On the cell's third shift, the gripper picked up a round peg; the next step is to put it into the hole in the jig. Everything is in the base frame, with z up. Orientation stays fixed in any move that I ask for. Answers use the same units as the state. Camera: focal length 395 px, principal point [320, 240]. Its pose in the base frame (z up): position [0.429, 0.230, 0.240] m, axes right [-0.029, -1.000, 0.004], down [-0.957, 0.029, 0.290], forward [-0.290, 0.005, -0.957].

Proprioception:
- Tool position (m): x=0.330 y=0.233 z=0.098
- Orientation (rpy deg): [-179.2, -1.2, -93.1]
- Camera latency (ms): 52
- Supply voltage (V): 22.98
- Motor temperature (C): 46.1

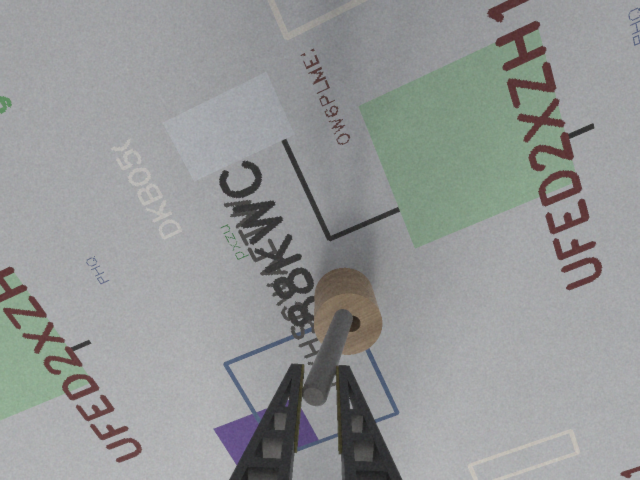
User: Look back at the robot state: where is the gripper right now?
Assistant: x=0.330 y=0.233 z=0.098
